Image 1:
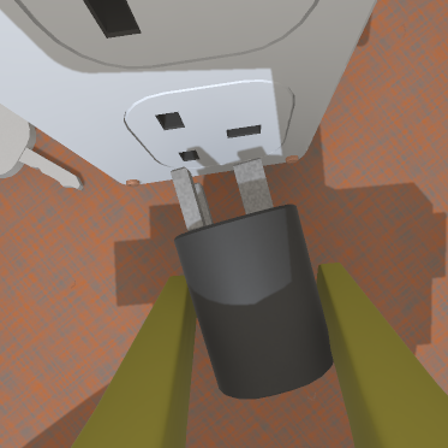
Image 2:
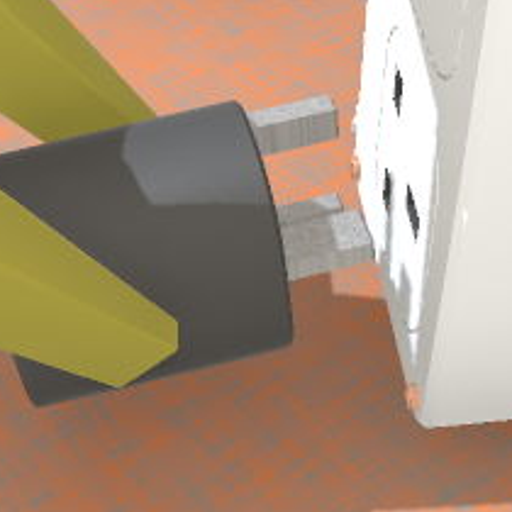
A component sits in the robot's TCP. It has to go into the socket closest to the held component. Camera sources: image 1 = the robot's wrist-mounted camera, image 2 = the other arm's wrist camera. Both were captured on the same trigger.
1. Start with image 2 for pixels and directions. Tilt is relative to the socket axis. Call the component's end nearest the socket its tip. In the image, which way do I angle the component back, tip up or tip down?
Tip down
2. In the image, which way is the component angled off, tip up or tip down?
Tip up
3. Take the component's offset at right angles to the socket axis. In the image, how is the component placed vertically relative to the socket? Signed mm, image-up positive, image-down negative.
-3.1 mm
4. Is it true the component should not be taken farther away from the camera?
Yes
